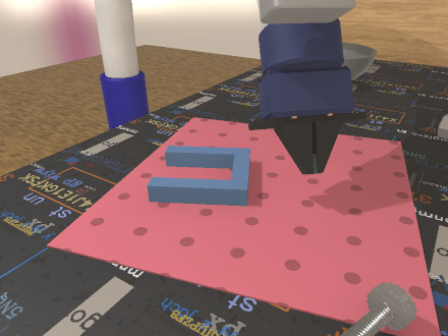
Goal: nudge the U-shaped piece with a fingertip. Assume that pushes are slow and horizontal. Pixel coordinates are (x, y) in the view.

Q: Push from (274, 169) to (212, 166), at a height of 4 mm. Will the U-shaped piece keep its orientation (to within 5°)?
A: No.
